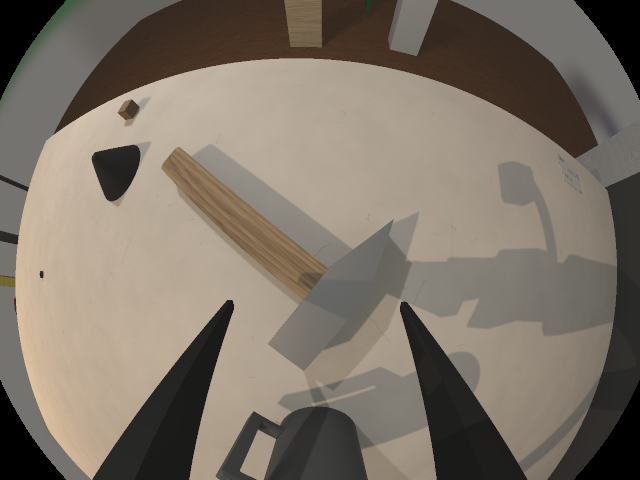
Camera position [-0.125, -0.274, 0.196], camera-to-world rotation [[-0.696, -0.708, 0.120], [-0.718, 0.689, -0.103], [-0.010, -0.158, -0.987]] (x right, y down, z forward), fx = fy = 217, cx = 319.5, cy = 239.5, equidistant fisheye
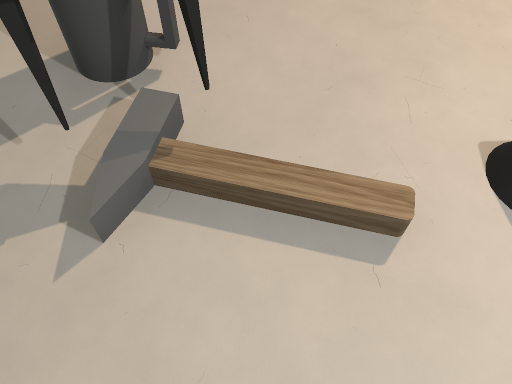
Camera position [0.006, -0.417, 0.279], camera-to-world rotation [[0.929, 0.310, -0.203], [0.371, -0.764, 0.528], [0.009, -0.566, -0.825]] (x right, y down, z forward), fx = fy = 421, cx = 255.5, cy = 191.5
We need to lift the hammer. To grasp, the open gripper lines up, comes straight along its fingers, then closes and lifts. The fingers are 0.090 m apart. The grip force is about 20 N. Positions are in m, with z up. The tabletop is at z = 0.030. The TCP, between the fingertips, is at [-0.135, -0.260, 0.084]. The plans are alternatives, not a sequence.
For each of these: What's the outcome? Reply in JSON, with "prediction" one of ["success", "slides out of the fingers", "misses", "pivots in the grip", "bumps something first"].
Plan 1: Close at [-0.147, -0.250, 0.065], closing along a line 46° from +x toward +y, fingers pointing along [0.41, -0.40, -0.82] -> {"prediction": "misses"}
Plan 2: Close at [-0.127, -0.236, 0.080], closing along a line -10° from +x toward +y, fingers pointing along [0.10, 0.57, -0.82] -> {"prediction": "misses"}
